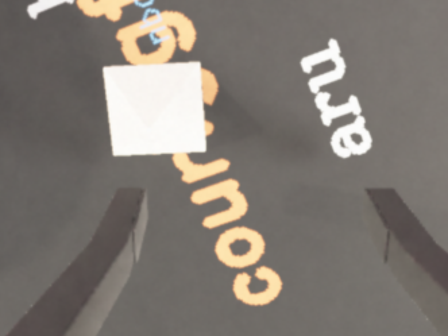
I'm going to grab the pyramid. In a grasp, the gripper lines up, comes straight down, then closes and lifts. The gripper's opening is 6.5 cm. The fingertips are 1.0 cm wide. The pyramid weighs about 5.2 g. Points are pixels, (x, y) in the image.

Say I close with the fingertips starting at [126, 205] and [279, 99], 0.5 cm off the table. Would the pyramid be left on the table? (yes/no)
yes
